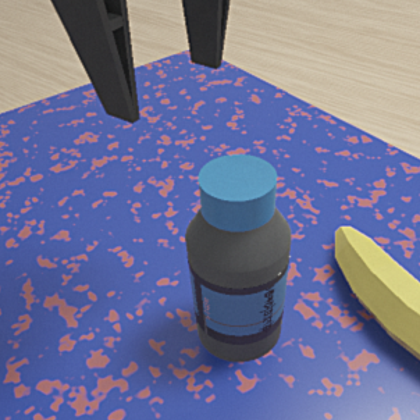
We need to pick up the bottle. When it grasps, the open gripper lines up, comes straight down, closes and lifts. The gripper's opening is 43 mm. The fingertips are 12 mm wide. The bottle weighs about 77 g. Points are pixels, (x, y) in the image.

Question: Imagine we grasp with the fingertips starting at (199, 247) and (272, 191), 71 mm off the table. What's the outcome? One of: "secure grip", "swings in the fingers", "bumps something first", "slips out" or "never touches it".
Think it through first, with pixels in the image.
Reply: Way in: clear.
The fingers overlap it by 18 mm from their tips.
Width at the pads: 31 mm
Once gripped, the pads press on it about 30° from head-on.
Weight: about 77 g
Center of mass: (238, 273), 0 mm horizontally from the middle of where it's gripped
The pads can hold that.
Answer: secure grip
